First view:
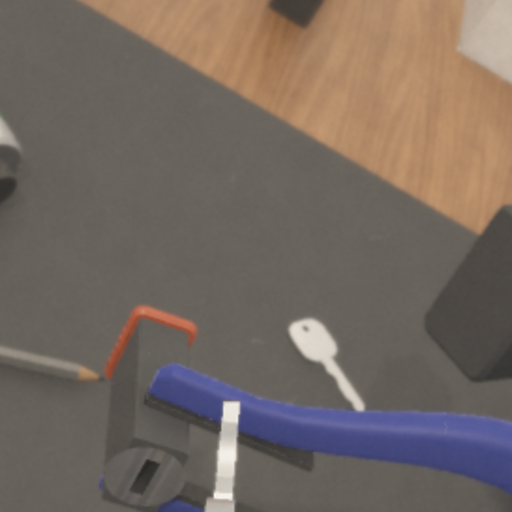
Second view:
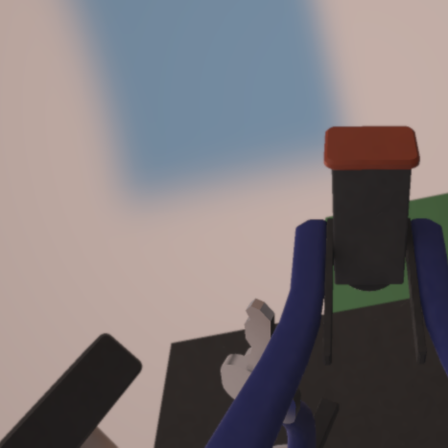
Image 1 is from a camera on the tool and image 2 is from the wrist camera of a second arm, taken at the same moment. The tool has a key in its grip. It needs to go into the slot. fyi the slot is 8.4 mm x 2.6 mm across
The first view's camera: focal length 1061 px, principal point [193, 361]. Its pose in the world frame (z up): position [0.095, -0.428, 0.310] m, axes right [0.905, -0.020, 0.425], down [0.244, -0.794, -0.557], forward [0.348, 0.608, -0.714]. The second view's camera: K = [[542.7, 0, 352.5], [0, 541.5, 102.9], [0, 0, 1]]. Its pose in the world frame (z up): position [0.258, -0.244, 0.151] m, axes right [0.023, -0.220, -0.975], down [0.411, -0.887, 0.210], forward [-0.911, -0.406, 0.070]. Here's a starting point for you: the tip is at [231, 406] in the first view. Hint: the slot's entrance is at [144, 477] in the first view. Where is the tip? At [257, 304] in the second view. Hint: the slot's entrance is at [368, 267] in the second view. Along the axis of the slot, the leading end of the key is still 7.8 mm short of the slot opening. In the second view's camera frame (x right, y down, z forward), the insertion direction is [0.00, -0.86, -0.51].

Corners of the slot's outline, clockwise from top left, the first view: [146, 458], [160, 463], [142, 495], [128, 490]
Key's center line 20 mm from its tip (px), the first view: [224, 486]
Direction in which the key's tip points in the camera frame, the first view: [0.08, -0.51, 0.86]
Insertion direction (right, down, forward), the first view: [-0.01, -0.62, 0.78]
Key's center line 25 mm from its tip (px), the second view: [259, 355]
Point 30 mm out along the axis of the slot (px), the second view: [366, 346]
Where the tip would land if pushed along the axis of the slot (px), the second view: [254, 281]
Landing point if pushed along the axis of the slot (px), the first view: [230, 374]
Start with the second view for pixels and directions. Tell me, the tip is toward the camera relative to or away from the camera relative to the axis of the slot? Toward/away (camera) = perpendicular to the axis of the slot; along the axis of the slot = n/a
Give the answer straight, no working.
Toward
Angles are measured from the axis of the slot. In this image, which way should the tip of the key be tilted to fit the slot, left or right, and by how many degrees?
Left, 4 degrees
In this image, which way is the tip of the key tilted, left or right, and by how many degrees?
Right, 4 degrees
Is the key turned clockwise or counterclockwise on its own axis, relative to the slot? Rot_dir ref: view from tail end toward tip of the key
Counterclockwise
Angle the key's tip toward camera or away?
away
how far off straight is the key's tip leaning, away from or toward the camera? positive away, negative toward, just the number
-8°
